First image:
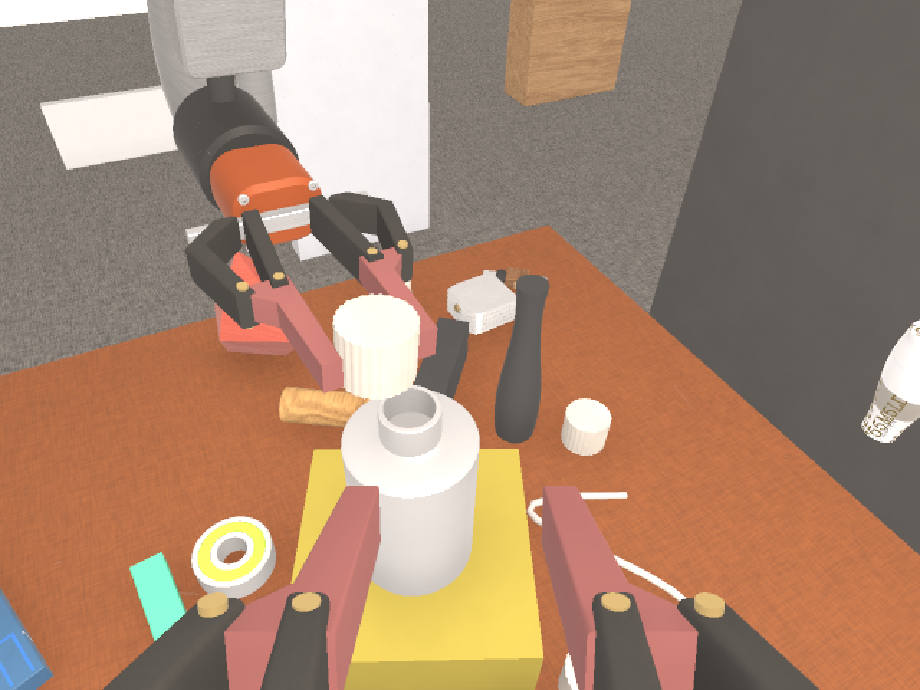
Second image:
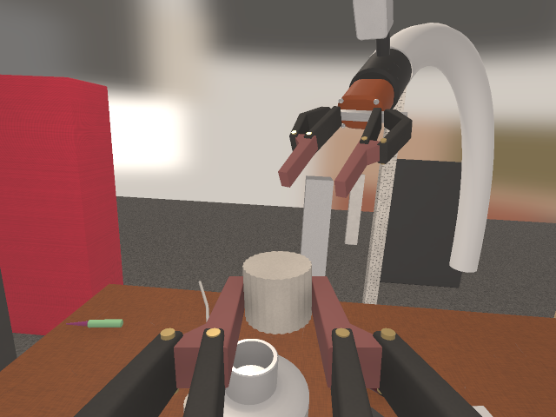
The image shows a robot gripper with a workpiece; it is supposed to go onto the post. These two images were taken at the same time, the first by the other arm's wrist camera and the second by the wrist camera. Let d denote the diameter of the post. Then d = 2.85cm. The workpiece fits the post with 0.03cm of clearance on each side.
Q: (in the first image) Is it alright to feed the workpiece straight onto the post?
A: No. Tilt the workpiece's upper end 4 deg left, pivoting on its lower end. Shift the workpiece 12.8 mm right and 3.0 mm farther from the camera. Then guide it straight on.
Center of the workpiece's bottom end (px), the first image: (376, 370)
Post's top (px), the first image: (409, 407)
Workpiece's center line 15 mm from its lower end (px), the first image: (376, 342)
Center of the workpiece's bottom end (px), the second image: (278, 313)
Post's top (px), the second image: (251, 355)
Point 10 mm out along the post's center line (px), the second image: (251, 339)
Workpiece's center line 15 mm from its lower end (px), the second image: (277, 285)
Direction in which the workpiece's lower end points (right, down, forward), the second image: [0.02, 0.97, 0.24]
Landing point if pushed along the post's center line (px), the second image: (275, 360)
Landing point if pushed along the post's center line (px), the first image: (380, 414)
